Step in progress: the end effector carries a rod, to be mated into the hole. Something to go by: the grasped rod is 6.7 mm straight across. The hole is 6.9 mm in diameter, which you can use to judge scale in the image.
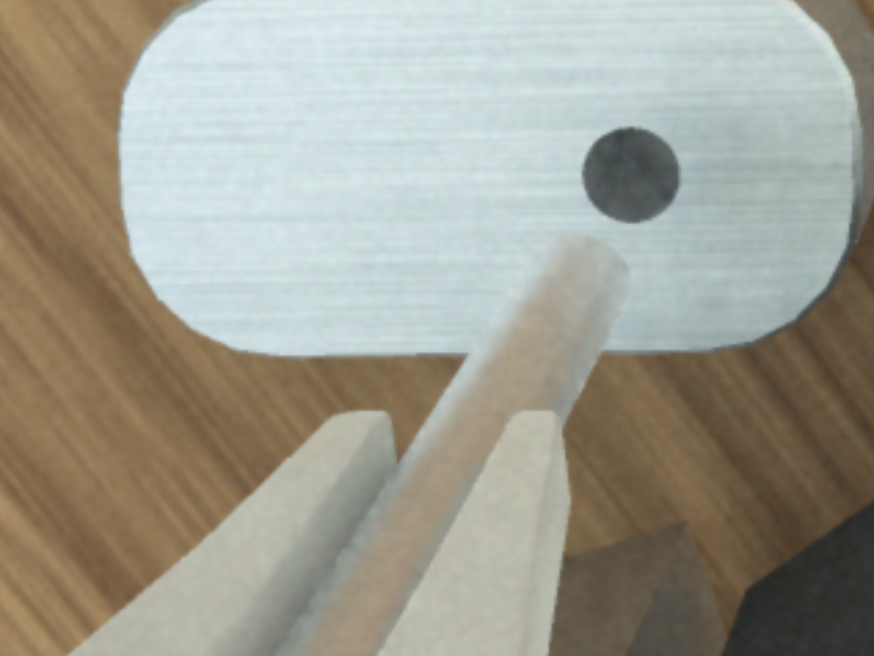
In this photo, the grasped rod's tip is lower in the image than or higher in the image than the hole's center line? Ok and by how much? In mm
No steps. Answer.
2.7 mm lower
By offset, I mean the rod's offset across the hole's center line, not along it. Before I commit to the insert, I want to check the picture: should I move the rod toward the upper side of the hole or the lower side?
Move it toward the upper side in the picture.
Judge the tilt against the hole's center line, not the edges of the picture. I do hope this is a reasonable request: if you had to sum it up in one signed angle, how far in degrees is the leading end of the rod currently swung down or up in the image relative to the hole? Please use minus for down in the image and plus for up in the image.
+10°
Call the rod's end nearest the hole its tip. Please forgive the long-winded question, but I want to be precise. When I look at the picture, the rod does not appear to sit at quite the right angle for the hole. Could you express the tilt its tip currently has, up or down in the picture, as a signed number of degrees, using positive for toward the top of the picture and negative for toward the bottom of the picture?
+10°
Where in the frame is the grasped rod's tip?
x=579, y=280
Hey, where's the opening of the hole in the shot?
x=631, y=175
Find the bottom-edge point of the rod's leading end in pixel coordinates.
x=583, y=325
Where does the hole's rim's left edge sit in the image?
x=582, y=175
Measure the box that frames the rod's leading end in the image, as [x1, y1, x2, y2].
[527, 234, 631, 325]
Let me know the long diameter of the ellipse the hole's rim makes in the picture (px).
98
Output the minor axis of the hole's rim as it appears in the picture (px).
95
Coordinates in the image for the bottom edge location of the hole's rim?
x=632, y=223
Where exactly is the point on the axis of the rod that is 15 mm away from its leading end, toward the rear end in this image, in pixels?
x=478, y=454
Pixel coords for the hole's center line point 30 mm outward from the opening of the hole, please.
x=435, y=406
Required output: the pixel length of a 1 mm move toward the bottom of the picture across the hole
13.9
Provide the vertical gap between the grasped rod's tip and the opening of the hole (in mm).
10.4
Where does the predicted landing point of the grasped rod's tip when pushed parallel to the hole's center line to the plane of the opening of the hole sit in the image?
x=632, y=212
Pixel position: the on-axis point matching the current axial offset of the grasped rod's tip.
x=577, y=238
